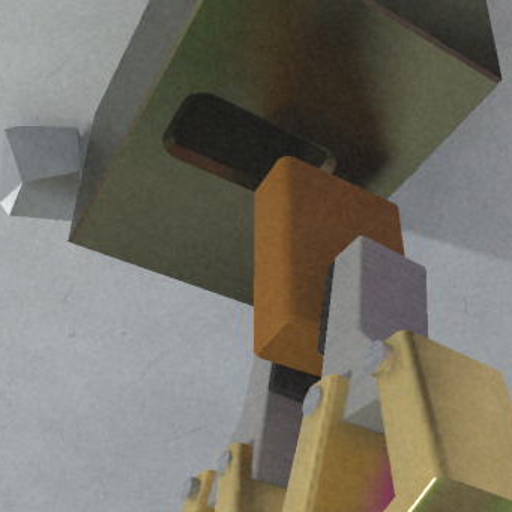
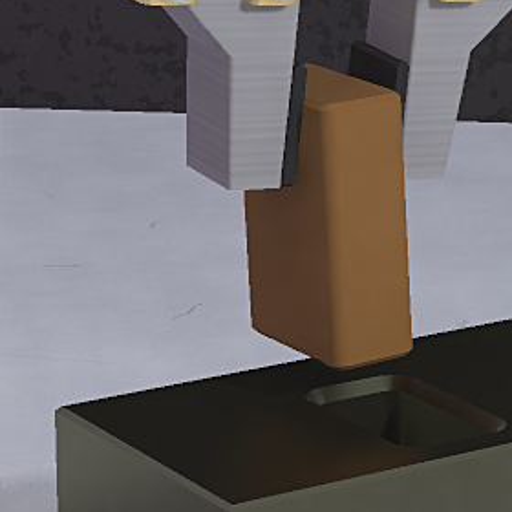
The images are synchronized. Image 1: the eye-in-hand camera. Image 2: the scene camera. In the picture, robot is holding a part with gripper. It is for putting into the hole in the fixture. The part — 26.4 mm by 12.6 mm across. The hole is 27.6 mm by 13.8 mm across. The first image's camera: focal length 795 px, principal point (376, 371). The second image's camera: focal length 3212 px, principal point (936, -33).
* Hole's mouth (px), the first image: (251, 153)
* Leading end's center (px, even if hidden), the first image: (327, 199)
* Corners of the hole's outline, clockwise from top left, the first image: (198, 95), (332, 159), (296, 203), (167, 147)
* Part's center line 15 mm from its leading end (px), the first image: (331, 258)
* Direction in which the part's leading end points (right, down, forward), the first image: [-0.08, -0.83, 0.55]
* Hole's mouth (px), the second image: (405, 409)
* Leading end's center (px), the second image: (331, 342)
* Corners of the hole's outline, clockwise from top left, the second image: (311, 393), (397, 376), (501, 426), (413, 445)
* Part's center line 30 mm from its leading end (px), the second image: (320, 136)
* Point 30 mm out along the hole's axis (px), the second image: (403, 199)
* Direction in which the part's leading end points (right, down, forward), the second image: [0.01, 0.98, 0.19]
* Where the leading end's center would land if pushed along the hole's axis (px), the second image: (331, 386)
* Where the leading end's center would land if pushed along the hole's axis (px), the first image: (327, 175)
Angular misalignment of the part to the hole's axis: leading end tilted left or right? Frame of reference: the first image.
Left
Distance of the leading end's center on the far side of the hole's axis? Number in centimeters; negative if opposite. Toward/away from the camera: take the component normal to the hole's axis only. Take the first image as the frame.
0.5
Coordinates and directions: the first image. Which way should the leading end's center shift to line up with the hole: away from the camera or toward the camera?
Toward
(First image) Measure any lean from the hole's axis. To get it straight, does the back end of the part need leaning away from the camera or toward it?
Away from the camera
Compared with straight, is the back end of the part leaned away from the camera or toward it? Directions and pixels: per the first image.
Toward the camera
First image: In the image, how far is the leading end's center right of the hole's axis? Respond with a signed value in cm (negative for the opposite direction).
1.5
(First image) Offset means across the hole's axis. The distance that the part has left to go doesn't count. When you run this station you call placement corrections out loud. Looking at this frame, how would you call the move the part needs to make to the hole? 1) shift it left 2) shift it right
1
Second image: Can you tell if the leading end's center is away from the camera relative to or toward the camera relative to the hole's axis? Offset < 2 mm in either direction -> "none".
Away
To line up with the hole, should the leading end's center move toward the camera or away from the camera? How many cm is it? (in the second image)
Toward, 1.2 cm
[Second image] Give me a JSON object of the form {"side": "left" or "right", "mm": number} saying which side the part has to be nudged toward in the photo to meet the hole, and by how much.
{"side": "right", "mm": 10}
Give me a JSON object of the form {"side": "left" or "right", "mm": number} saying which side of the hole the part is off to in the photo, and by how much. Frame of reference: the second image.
{"side": "left", "mm": 10}
